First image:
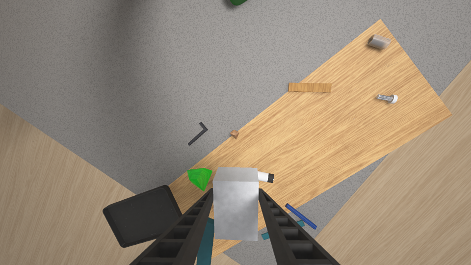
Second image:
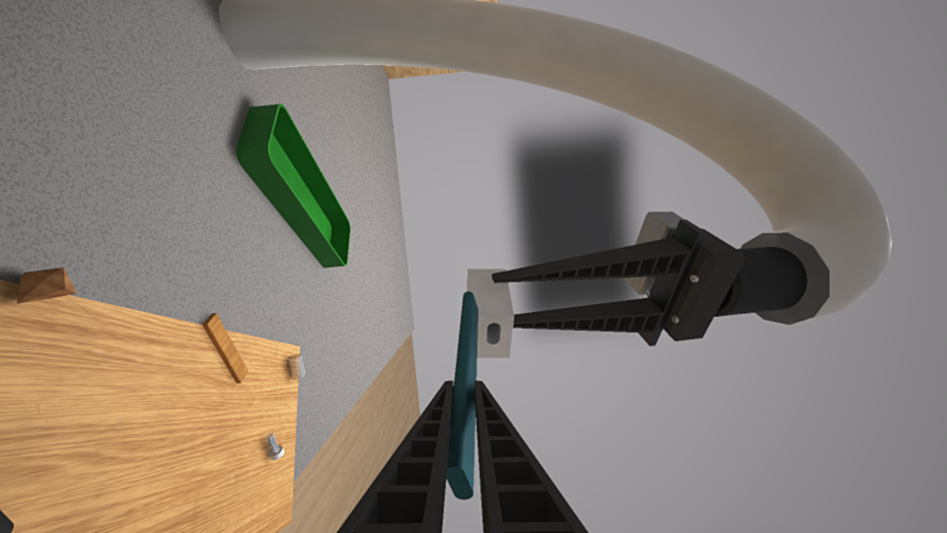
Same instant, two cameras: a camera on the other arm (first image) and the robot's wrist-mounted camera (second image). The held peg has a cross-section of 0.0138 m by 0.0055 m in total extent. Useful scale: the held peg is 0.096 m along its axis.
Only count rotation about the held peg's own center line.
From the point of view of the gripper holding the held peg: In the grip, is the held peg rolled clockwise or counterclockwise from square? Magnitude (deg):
counterclockwise, 17°
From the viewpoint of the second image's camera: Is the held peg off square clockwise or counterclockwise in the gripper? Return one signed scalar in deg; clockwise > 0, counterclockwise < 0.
-17
